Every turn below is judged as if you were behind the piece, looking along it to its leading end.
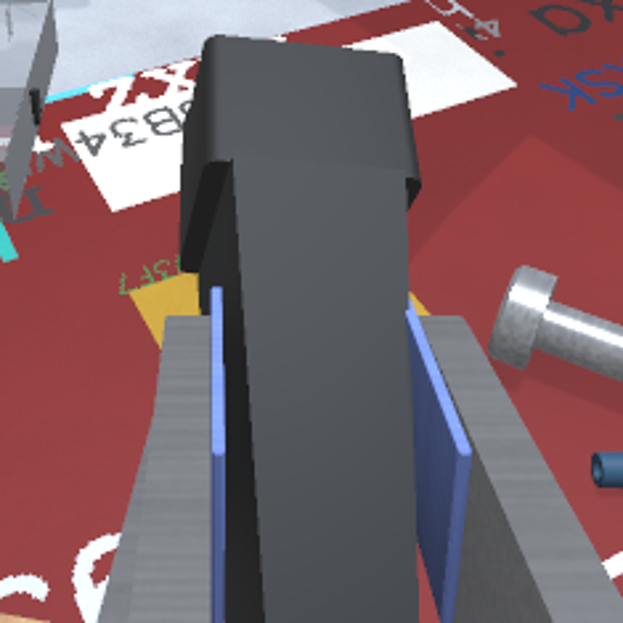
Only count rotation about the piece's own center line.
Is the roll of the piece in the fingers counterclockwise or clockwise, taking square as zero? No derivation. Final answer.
Clockwise
